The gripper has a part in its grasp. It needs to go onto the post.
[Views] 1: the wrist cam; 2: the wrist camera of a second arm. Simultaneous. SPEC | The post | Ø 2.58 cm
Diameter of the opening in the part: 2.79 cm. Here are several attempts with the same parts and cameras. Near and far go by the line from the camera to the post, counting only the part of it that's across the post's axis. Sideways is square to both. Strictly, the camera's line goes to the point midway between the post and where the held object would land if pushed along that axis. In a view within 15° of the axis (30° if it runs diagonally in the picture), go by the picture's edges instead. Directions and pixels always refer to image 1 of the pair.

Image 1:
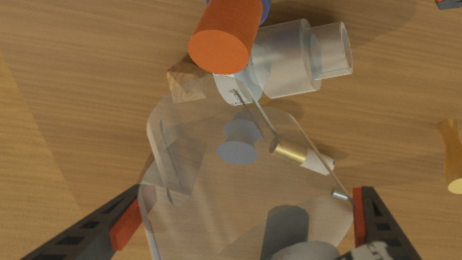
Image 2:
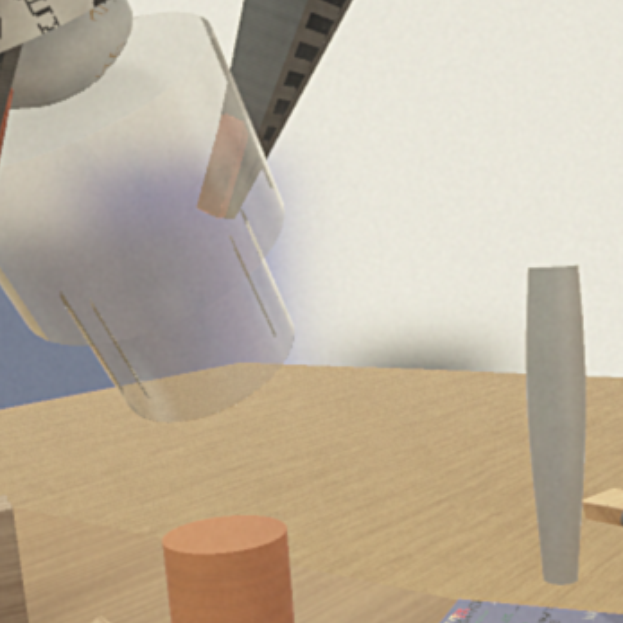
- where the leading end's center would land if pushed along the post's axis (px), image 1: (228, 47)

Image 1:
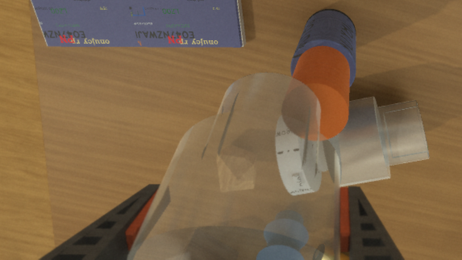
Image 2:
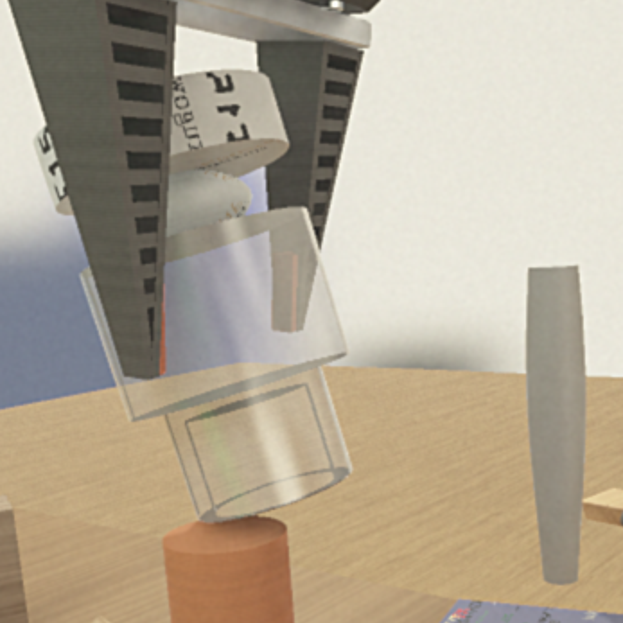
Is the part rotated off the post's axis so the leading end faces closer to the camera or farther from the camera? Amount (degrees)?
closer, 12 degrees
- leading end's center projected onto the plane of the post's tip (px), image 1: (275, 102)

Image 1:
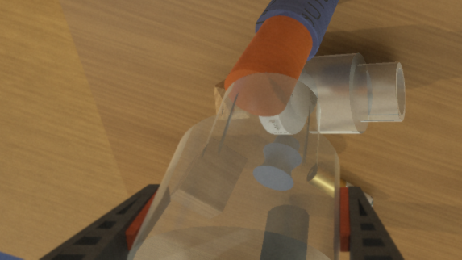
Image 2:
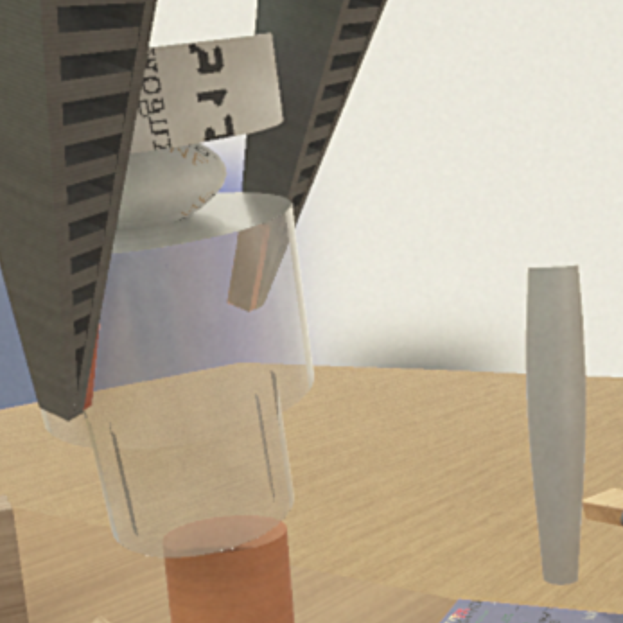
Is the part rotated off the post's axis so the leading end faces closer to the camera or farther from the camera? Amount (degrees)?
farther, 8 degrees
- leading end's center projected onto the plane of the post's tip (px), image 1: (280, 93)
